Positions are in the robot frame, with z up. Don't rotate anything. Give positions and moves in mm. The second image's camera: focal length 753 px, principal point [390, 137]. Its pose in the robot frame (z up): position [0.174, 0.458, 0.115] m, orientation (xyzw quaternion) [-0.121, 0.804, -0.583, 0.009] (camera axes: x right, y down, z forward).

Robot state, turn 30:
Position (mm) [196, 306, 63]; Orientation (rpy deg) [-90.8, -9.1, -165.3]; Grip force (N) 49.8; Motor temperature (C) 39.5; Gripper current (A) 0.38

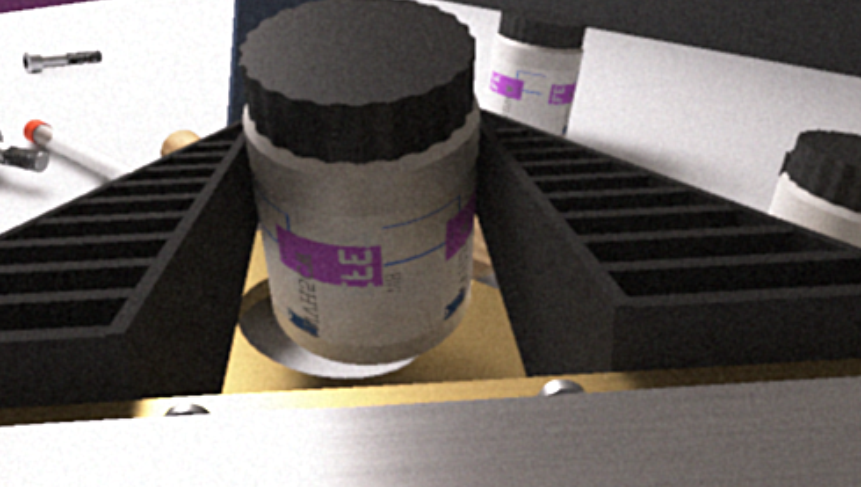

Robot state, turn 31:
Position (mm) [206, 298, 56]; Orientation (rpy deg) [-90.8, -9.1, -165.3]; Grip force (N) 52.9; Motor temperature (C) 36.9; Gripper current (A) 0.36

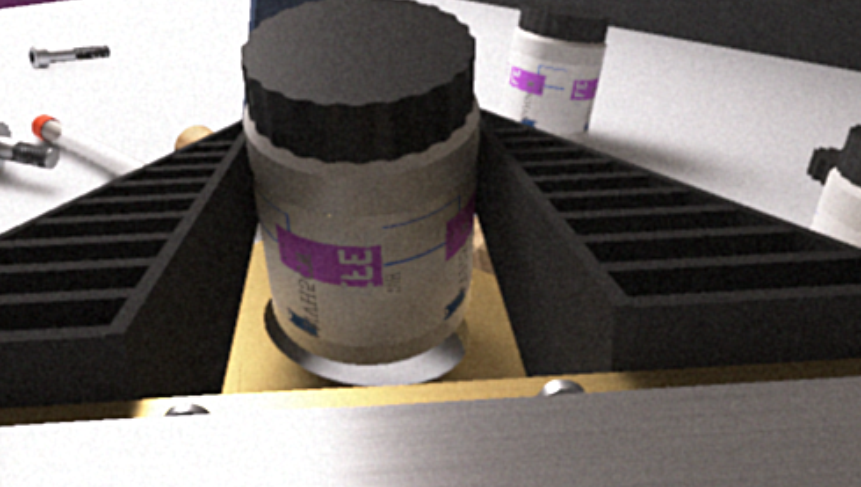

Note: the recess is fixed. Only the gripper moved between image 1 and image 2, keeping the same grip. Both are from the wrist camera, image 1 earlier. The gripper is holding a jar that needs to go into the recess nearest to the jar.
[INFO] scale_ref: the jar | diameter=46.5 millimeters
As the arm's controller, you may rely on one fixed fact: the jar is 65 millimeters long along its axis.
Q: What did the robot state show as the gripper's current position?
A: [206, 298, 56]
